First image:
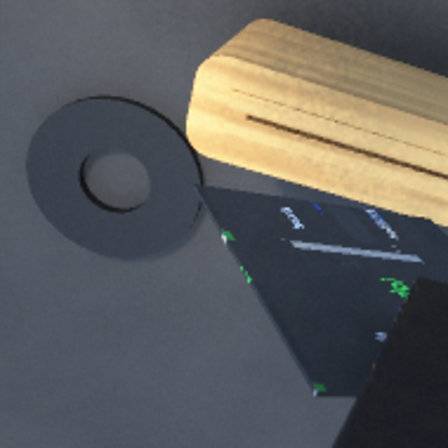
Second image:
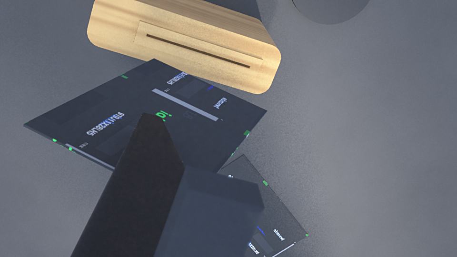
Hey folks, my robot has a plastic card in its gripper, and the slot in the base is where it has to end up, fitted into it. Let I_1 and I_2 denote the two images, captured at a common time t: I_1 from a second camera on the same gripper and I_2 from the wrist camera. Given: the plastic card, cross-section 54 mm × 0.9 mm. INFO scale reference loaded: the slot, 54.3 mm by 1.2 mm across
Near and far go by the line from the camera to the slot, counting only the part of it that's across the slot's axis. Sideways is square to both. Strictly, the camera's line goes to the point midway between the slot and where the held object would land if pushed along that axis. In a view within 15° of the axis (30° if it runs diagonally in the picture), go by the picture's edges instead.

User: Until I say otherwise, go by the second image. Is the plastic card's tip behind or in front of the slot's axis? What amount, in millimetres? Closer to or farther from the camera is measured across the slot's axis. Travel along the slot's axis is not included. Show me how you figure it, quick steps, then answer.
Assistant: The second image: tip at (209, 84), slot at (199, 51)
The first image: tip at (319, 203), slot at (350, 148)
Let g be the gap along the axis, d the offset away from the second image's camera, and s the offset to the right in the second image
s ≈ 1.9 mm
In the second image it looks 14.3 mm out along the axis: 0.29 g + 0.96 d - 0.01 s = 14.3
In the first image it looks 13.9 mm out along the axis: 0.3 g - 0.8 d + 0.52 s = 13.9
Solving: g = 45.9 mm, d = 1.1 mm
Answer: behind, 1.1 mm
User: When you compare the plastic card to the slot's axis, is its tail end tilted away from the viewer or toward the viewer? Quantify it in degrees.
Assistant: toward, 8°
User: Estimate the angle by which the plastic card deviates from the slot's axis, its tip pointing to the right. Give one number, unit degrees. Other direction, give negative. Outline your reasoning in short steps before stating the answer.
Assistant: Tip at (209, 84)
50 mm back along its center line: (158, 123)
If it were straight, that would be at (219, 136)
The difference has a component of 57.6 px to the left
At about 2.95 px/mm, that's 57.6 / 2.95 = 19.5 mm
Its tail end leans asin(19.5 / 50) = 23° that way, so its tip points to the right
Answer: +23
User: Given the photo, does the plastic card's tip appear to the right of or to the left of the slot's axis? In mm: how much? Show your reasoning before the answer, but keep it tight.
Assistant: Tip at (209, 84), slot at (199, 51)
Gap along the axis ≈ 45.9 mm
Pushed straight in, it lands at (203, 52)
Its miss has a component of 3.8 px to the right
Scale that way ≈ 2.0 px/mm
Offset = 3.8 / 2.0 = 1.9 mm
Answer: right, 1.9 mm
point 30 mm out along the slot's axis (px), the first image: (337, 184)
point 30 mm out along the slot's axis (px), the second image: (202, 71)
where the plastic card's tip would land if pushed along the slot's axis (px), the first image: (342, 146)
